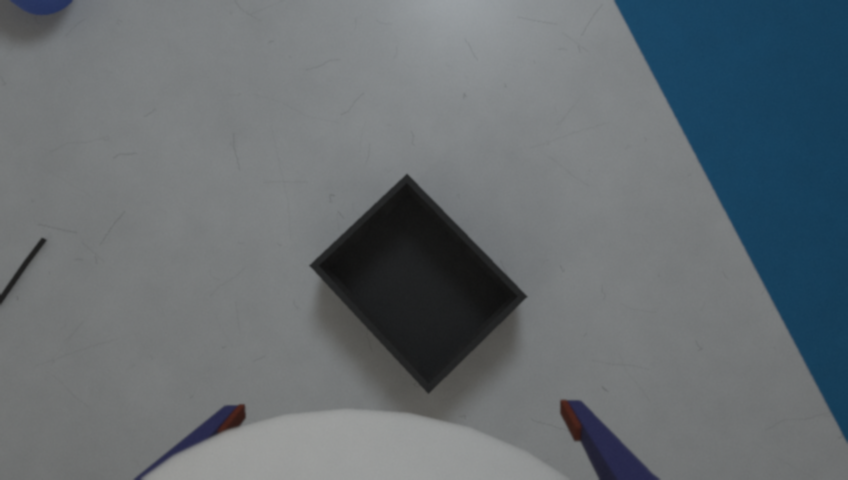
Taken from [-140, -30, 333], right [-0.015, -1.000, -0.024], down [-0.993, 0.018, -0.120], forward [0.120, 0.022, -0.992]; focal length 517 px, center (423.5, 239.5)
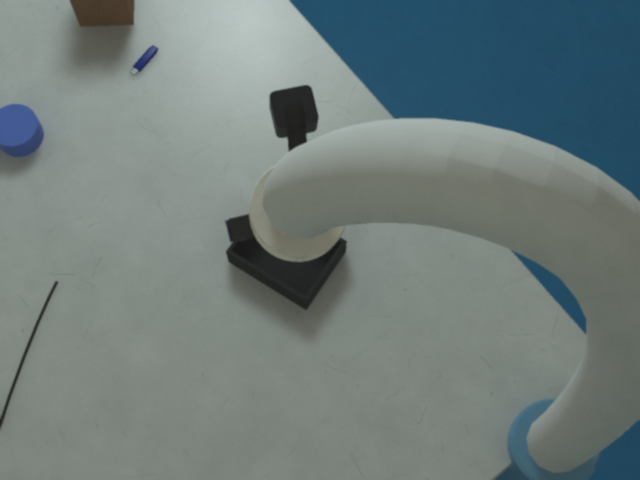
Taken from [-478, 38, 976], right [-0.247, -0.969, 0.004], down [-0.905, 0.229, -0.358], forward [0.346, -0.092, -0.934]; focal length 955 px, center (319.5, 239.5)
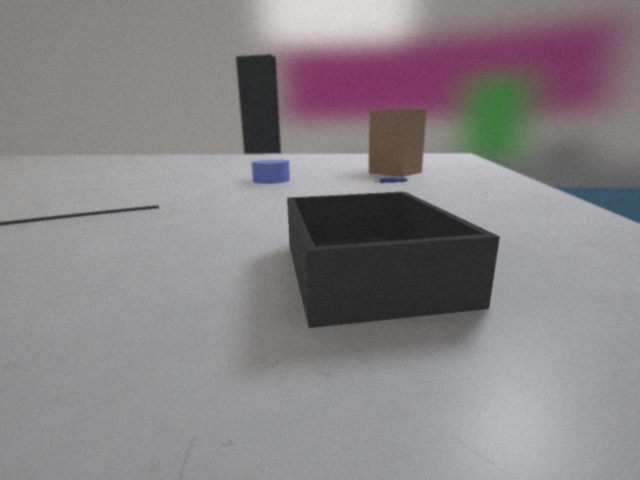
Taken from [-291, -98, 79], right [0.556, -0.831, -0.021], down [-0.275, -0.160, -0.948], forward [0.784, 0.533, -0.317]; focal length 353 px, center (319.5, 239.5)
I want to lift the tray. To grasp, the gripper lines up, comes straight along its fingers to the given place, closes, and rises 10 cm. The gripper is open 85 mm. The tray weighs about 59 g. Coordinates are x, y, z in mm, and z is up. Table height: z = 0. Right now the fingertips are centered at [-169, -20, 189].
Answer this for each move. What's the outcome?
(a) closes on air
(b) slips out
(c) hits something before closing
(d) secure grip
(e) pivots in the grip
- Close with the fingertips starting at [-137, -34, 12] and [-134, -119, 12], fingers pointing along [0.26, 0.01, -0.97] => d
